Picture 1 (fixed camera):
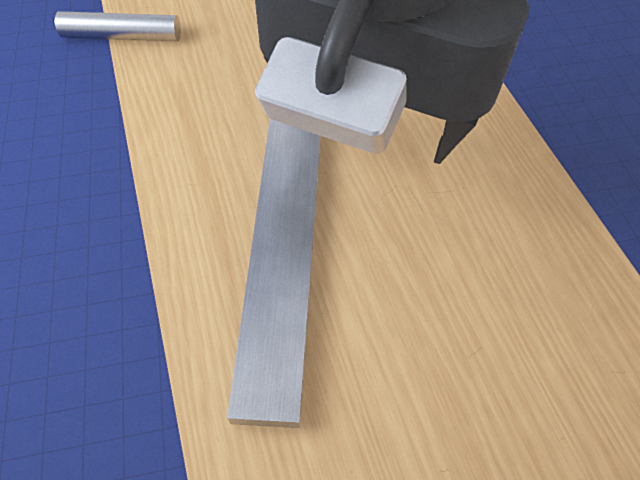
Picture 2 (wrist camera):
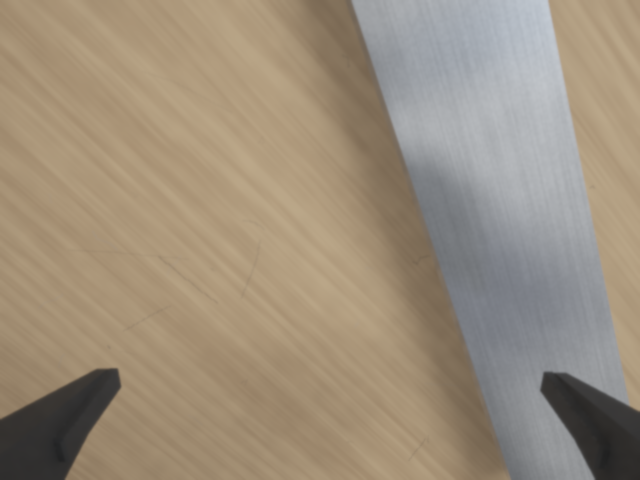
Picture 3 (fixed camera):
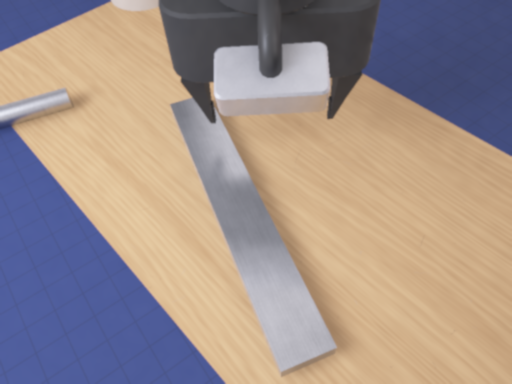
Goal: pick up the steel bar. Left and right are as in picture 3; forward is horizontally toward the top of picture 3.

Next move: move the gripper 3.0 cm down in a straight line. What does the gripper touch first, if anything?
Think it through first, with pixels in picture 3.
Path of the gripper's tip: (271, 119) to (271, 143)
Height above the table: 3.8 cm to 0.8 cm
After 2.6 cm, a finger hits the steel bar at (217, 143).
Answer: The steel bar
